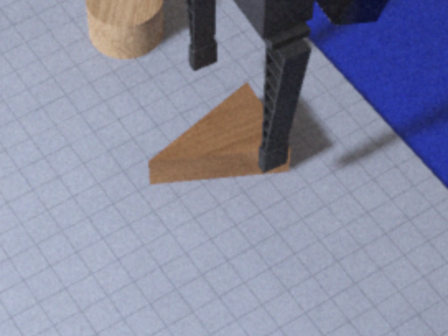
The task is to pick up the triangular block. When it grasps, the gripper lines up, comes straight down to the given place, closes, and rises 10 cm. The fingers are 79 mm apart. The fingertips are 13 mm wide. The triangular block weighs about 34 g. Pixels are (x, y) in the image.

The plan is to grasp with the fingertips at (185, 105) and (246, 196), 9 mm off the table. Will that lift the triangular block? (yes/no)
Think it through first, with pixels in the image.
Way in: clear.
The fingers overlap it by 16 mm from their tips.
Width at the pads: 36 mm
Once gripped, the pads press on it about 20° from head-on.
Weight: about 34 g
Center of mass: (228, 141), 9 mm horizontally from the middle of where it's gripped
The pads can hold that.
Answer: yes
